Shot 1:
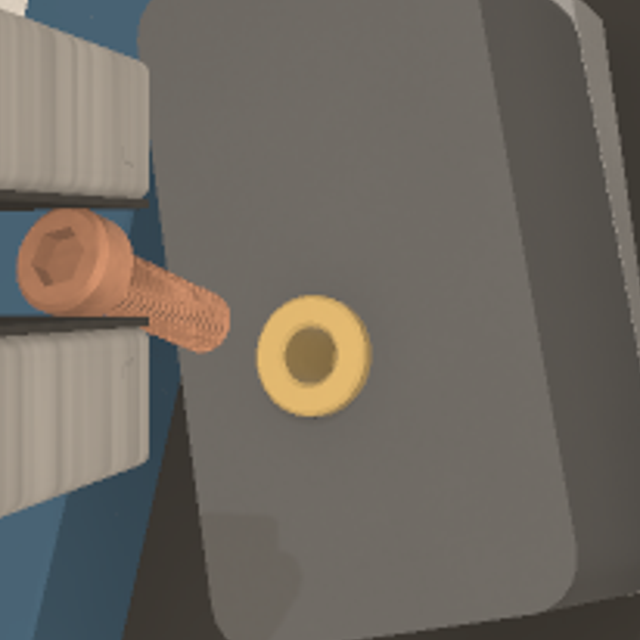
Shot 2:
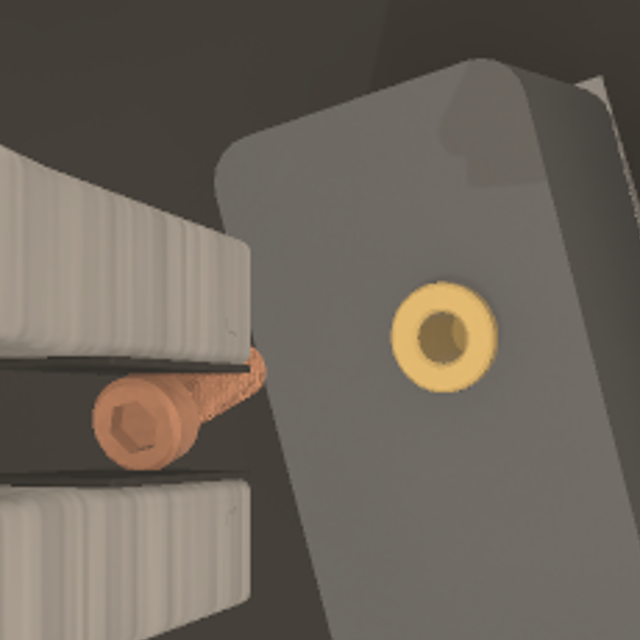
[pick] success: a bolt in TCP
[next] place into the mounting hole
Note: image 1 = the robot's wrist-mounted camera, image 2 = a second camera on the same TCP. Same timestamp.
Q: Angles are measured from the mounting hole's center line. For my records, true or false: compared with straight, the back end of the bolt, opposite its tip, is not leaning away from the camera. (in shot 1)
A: False
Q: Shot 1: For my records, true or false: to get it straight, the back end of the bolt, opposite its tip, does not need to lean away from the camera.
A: True
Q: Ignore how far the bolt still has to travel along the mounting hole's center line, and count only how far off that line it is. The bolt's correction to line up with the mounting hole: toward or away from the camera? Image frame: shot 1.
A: Away
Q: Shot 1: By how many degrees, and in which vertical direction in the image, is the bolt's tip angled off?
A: 7.7° down
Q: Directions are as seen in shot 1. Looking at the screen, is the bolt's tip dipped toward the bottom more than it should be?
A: Yes
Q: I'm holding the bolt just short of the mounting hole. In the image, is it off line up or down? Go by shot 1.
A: up
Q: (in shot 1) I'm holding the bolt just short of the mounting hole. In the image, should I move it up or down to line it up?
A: down
